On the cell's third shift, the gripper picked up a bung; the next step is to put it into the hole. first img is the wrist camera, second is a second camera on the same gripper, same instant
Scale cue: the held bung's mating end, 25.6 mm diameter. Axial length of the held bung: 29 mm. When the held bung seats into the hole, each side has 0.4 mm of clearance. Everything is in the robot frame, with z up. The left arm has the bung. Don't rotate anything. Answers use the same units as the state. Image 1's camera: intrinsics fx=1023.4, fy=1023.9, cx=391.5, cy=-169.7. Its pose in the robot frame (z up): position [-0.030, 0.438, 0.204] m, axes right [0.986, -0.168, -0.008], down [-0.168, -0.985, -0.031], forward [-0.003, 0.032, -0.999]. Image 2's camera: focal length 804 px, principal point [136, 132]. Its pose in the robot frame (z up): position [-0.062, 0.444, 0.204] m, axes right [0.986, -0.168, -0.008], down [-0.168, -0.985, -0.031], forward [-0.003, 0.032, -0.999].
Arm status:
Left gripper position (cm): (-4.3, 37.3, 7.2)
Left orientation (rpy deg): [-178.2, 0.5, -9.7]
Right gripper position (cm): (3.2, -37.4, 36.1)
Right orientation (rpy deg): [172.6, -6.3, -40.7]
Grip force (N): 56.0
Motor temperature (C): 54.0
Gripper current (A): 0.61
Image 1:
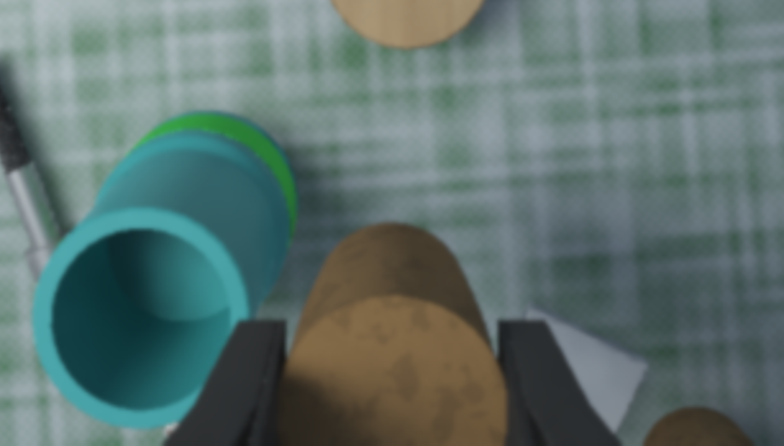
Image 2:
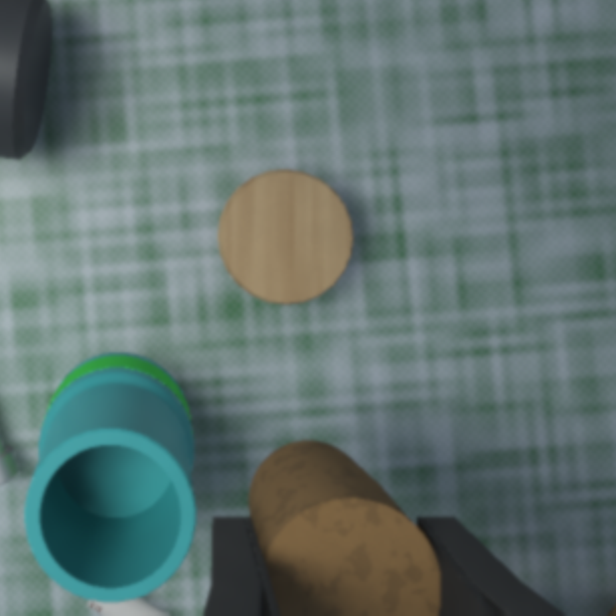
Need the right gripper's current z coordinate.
36.1
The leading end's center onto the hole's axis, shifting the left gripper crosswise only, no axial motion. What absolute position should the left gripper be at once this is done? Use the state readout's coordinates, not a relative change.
(-8.0, 37.6, 7.2)
